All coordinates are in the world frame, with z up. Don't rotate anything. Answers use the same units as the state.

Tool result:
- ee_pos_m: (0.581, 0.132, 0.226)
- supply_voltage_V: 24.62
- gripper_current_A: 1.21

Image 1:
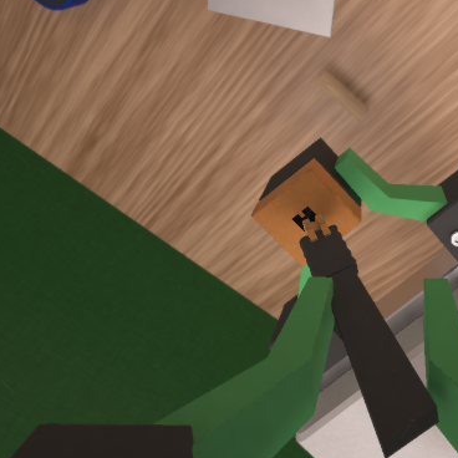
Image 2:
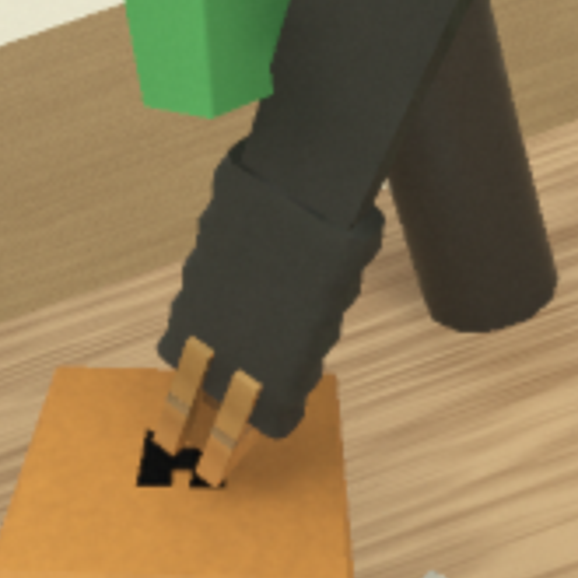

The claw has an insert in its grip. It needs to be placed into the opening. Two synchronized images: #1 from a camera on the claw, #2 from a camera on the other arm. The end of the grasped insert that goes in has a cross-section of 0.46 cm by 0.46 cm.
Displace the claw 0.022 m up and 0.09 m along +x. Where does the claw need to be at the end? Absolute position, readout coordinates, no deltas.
(0.671, 0.132, 0.248)
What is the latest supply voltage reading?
24.62 V
